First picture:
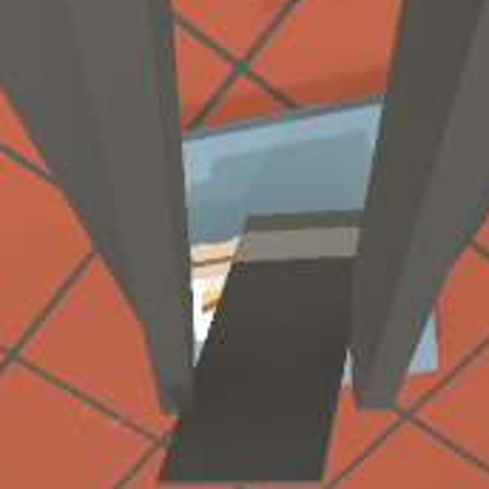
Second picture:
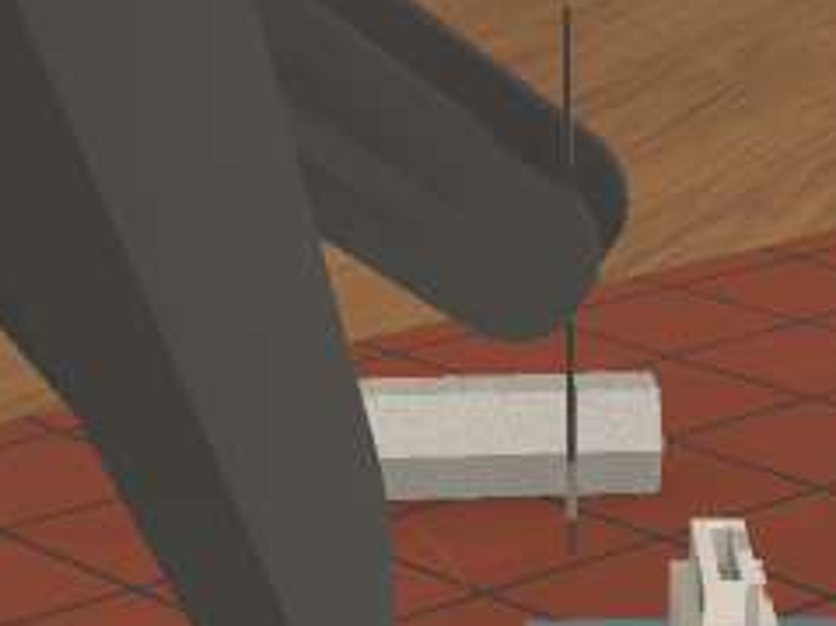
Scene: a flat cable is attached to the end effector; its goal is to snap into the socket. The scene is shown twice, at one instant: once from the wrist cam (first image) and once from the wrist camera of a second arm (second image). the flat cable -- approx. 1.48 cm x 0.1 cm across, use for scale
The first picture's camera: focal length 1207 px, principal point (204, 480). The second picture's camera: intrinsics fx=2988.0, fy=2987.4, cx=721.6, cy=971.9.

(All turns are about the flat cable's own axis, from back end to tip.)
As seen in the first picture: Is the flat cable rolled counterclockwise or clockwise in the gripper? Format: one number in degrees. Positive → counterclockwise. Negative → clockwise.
8
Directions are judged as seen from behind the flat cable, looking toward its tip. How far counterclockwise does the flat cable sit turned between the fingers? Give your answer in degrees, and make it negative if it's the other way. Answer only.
8
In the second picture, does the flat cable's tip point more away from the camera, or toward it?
away
